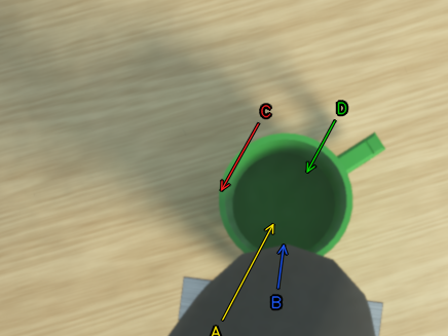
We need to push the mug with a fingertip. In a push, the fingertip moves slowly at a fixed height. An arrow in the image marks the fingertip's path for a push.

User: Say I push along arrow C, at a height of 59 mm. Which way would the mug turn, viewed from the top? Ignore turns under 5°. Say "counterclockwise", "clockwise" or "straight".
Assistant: counterclockwise
